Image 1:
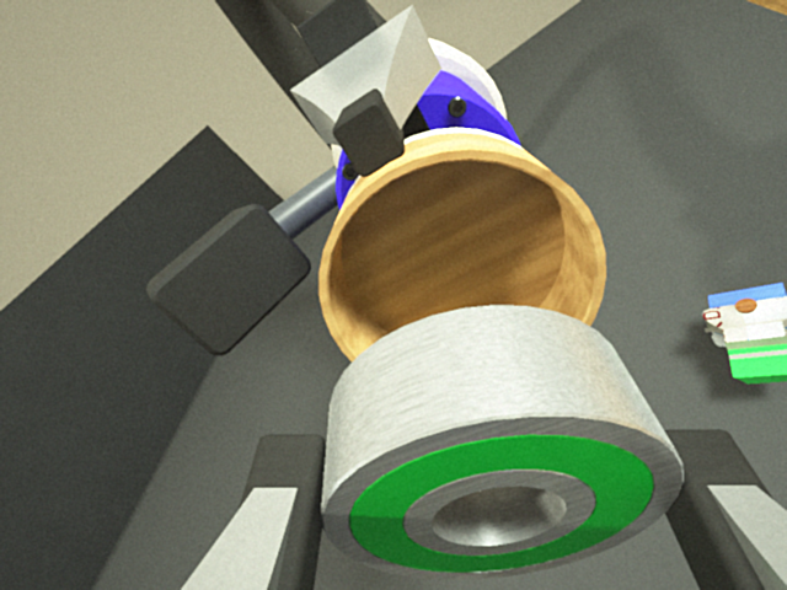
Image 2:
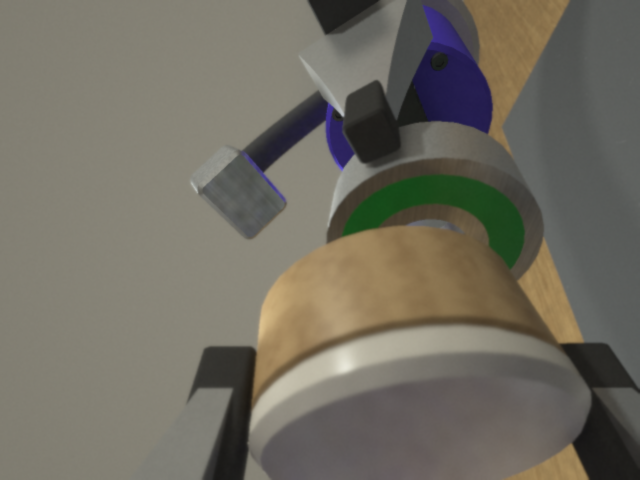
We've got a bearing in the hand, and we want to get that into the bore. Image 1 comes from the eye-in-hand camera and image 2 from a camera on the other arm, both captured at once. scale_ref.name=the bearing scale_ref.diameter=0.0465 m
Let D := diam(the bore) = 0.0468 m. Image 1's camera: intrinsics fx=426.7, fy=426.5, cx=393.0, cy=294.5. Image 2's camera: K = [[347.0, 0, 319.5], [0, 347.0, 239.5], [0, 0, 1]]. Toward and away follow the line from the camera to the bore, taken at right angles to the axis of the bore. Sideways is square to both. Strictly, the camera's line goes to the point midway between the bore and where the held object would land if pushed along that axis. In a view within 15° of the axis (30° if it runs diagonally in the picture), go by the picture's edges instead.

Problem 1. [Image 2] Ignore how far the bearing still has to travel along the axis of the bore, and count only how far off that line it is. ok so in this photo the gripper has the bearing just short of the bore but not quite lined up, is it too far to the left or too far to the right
too far to the right
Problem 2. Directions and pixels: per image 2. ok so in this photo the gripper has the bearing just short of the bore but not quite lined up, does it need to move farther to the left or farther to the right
farther to the left
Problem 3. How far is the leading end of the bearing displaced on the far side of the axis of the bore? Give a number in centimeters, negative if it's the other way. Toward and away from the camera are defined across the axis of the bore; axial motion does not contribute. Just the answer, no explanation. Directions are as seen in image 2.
-0.11
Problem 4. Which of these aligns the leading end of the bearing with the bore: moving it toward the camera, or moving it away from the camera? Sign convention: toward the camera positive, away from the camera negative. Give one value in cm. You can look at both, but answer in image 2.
-0.11
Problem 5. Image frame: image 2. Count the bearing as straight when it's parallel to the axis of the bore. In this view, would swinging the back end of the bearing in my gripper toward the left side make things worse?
No
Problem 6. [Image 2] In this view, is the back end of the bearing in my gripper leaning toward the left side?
No
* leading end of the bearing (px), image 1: (474, 413)
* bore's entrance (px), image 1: (459, 296)
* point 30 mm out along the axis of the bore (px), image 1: (486, 421)
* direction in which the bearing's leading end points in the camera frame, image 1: [-0.05, -0.63, 0.77]
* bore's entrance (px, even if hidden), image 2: (385, 323)
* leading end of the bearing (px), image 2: (427, 249)
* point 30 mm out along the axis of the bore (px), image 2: (363, 231)
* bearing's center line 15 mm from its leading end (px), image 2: (422, 210)
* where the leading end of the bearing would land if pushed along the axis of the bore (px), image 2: (450, 302)
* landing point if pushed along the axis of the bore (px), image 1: (463, 356)
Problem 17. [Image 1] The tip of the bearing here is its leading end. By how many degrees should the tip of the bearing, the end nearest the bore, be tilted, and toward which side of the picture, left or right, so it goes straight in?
2° to the right
